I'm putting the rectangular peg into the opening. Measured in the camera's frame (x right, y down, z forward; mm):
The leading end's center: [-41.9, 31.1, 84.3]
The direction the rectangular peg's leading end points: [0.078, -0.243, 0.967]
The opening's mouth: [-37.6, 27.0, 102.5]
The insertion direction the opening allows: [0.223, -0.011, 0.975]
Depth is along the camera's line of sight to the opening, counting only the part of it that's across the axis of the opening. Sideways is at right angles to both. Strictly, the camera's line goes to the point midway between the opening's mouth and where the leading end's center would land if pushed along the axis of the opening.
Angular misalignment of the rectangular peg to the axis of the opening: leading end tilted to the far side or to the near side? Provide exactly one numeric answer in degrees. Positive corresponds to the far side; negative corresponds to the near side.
1
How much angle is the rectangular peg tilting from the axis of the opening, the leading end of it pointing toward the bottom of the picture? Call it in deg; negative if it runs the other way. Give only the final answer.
-16
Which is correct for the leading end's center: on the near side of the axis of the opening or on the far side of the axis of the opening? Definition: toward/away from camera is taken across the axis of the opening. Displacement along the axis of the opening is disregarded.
Far side
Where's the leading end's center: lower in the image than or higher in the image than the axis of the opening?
Lower
